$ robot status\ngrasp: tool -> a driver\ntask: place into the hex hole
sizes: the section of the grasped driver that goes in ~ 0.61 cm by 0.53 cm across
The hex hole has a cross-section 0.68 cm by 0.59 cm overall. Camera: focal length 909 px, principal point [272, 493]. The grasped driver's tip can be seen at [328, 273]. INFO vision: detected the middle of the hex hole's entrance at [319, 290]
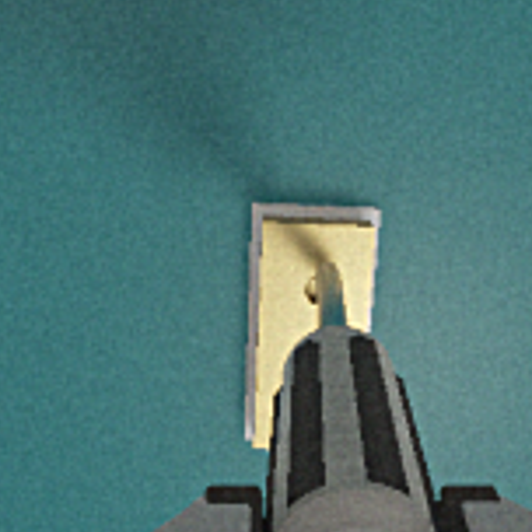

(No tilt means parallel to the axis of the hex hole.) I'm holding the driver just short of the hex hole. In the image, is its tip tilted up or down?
Up
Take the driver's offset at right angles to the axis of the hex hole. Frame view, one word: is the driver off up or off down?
up
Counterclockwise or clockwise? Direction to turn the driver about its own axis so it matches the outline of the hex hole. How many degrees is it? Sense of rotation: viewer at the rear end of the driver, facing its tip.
Can't tell exactly from this view: somewhere between 20° clockwise and 13° counterclockwise. I'd look again from closer, or from another side.
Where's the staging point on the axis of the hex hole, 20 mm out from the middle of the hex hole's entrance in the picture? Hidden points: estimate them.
[325, 309]
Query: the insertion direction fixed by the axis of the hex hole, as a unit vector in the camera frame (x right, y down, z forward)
[-0.02, -0.41, 0.91]
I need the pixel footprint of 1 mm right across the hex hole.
4.1
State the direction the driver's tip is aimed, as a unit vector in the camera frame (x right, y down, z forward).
[0.03, -0.46, 0.89]
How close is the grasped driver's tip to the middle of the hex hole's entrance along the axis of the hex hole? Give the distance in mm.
Can't tell exactly when looking along the axis: about 0 to 16 mm. A side view would settle it.
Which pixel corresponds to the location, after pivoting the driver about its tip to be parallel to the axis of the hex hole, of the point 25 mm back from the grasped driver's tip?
[336, 295]
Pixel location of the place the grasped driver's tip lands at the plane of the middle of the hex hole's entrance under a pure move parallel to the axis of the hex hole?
[326, 269]
